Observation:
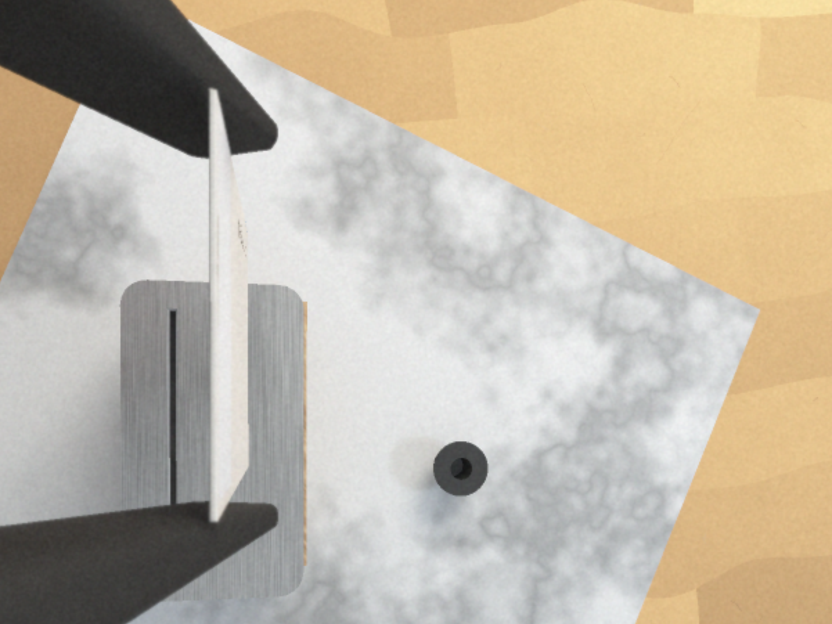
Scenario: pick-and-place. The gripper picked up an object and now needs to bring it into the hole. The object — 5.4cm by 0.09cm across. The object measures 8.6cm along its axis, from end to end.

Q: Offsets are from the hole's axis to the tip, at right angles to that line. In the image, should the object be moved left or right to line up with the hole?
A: Left
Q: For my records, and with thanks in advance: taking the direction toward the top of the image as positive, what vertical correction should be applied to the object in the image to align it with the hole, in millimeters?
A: -14.9 mm
